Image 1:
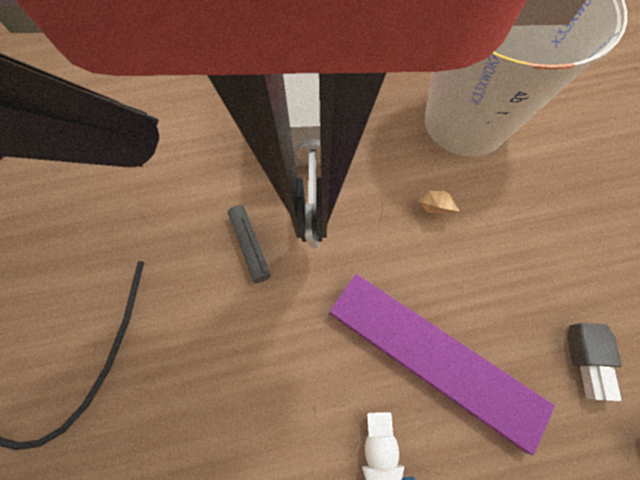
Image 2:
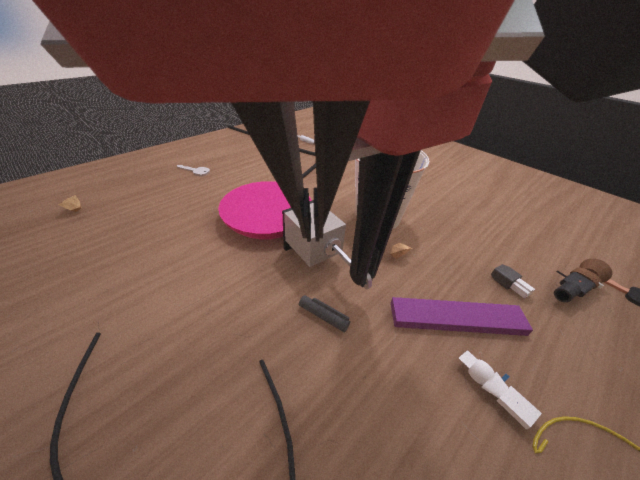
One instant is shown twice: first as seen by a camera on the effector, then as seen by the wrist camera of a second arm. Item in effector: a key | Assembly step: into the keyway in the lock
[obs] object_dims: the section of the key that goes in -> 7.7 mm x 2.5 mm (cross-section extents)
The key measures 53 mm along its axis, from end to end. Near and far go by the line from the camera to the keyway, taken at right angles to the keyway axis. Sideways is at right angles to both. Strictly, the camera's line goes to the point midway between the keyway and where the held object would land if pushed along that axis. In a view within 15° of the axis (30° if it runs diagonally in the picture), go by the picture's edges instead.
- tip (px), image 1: (312, 152)
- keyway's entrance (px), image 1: (313, 153)
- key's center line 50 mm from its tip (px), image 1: (312, 239)

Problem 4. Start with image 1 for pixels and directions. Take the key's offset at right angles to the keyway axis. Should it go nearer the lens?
No

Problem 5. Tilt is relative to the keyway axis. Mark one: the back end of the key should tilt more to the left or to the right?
right

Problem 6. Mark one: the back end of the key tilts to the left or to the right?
left
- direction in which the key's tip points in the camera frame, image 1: [-0.01, -0.94, 0.33]
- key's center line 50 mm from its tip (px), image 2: (368, 282)
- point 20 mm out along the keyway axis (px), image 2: (347, 260)

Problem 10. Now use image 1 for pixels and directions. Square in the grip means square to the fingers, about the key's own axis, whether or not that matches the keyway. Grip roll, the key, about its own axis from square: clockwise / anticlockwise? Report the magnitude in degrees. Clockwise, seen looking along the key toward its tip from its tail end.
Can't tell exactly from this view: somewhere between 4° clockwise and 25° anticlockwise. I'd look again from closer, or from another side.
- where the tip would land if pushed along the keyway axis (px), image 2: (333, 246)
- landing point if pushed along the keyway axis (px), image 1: (312, 151)

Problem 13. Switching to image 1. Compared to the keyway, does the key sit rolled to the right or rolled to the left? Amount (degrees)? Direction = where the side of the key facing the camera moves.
Unclear from this view: probably between 14° left and 15° right. I'd look again from closer, or from another side.
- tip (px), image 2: (333, 246)
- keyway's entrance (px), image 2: (333, 247)
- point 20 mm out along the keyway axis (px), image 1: (314, 186)

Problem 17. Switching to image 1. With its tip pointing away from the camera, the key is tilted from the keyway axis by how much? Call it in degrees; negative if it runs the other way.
-2
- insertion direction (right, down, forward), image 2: [-0.58, -0.55, 0.60]

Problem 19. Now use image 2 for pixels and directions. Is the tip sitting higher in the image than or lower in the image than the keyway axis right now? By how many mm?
higher, 0.9 mm
